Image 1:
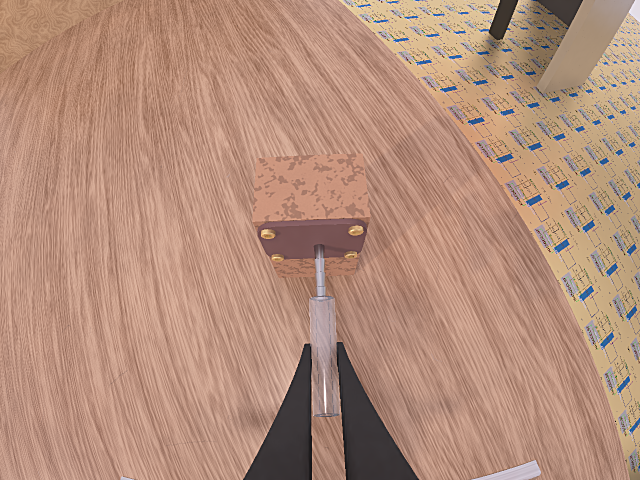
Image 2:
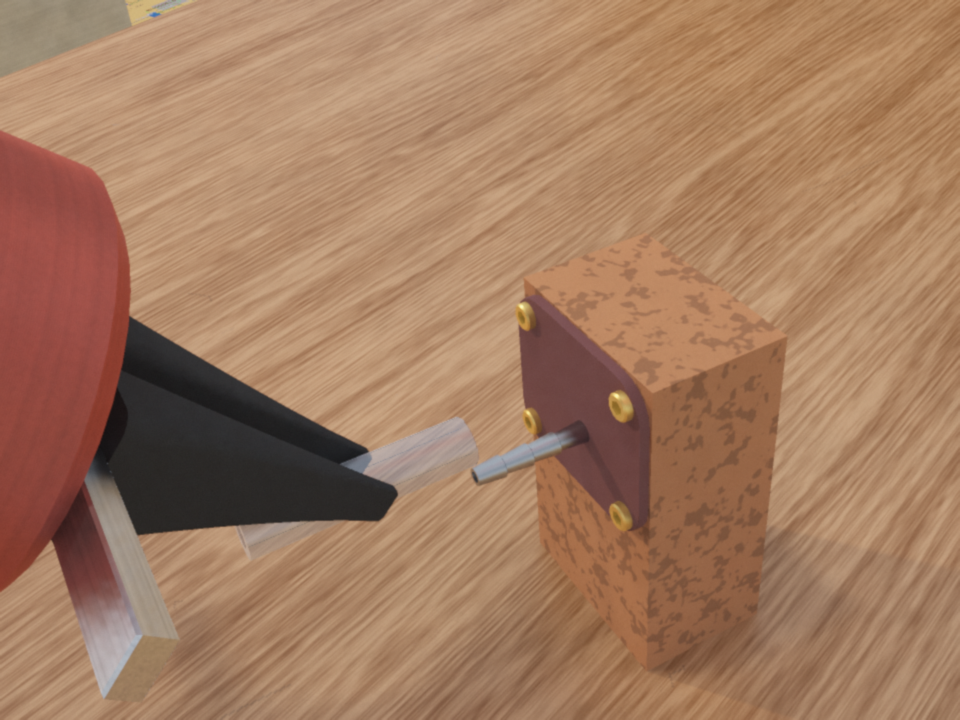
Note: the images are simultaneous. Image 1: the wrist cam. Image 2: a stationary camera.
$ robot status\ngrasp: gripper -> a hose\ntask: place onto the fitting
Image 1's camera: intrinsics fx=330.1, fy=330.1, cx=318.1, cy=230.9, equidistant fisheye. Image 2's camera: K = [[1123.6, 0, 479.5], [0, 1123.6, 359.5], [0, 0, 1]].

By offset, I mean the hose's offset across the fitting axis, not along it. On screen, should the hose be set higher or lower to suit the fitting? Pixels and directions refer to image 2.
lower
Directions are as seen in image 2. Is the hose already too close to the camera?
Yes
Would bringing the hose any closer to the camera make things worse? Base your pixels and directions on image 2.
Yes
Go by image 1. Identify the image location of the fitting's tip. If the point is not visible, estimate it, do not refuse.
(321, 301)
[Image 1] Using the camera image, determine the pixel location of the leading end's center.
(321, 298)
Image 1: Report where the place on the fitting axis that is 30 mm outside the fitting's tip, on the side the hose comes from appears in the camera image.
(323, 366)
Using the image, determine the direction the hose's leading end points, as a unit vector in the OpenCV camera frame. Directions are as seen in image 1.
[-0.04, -0.91, 0.40]
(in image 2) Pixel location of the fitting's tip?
(474, 477)
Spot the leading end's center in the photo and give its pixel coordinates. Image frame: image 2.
(467, 440)
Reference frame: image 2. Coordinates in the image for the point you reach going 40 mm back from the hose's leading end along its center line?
(288, 514)
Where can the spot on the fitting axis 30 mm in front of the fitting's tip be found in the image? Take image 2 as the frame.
(347, 531)
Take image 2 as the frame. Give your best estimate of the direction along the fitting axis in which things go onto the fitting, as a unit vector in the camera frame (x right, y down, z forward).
[0.88, -0.34, 0.34]
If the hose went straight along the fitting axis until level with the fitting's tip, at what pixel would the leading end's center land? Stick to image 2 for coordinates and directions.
(471, 438)
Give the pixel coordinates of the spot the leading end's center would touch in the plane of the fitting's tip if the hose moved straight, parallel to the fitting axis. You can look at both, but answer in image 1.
(321, 295)
